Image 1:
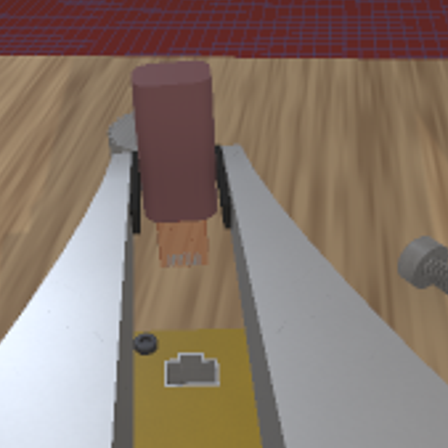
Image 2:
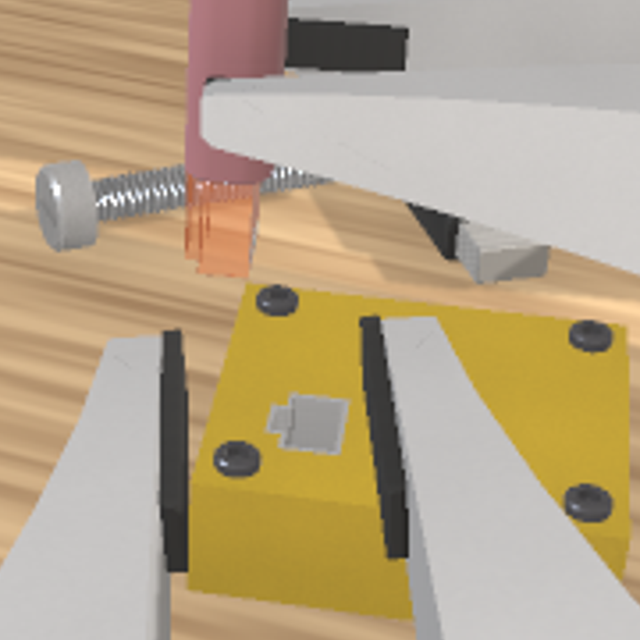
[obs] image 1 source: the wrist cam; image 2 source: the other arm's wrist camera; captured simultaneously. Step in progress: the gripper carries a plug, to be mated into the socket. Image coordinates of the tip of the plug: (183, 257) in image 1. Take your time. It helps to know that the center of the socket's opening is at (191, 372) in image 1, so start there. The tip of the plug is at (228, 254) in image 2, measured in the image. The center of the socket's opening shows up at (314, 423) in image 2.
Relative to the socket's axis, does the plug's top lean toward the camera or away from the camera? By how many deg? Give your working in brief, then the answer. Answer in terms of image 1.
If it were straight, the plug would be seen about 50° from end-on
It's seen about 50° from end-on
Its top leans 50 - 50 = 0°
Final answer: 0 deg

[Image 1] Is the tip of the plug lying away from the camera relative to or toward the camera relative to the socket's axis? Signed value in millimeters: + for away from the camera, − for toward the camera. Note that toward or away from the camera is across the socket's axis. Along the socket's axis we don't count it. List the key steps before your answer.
Image 1: lower end at (183, 257), socket at (191, 372)
Image 2: lower end at (228, 254), socket at (314, 423)
Let g be the gap along the axis, d the offset away from image 1's camera, and s the offset to the right in image 1
s ≈ 0.2 mm
In image 1 it looks 26.9 mm out along the axis: 0.66 g + 0.75 d = 26.9
In image 2 it looks -13.1 mm across the axis (right is positive): -1.0 d + 0.04 s = -13.1
Solving: g = 25.9 mm, d = 13.1 mm
Final answer: 13.1
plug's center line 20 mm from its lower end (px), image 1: (179, 190)
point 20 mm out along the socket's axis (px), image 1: (187, 313)
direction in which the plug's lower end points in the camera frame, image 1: [0.10, 0.85, 0.52]
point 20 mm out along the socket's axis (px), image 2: (323, 301)
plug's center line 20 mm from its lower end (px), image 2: (234, 120)
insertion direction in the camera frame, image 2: [-0.01, 0.83, 0.56]
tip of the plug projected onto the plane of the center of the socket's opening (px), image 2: (220, 413)
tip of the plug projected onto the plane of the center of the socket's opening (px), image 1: (189, 333)

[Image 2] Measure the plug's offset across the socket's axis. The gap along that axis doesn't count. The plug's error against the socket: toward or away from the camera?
Away
